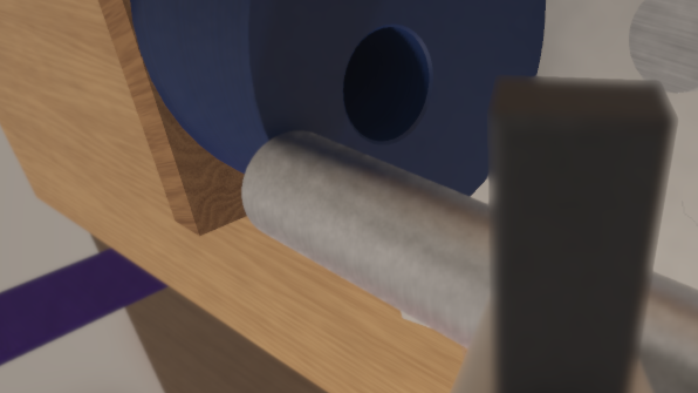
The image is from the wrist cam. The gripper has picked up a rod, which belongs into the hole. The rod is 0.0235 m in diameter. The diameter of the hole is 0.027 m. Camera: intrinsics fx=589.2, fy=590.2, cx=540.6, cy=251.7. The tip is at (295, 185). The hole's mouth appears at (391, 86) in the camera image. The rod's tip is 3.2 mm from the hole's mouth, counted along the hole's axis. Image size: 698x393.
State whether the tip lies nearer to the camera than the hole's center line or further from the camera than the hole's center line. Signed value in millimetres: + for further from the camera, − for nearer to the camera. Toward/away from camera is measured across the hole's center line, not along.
-19
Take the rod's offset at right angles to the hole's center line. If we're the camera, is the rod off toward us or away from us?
toward us
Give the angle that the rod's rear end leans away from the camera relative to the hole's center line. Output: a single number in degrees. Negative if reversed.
-1
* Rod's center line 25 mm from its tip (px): (375, 224)
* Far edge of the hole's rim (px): (426, 105)
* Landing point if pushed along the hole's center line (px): (285, 180)
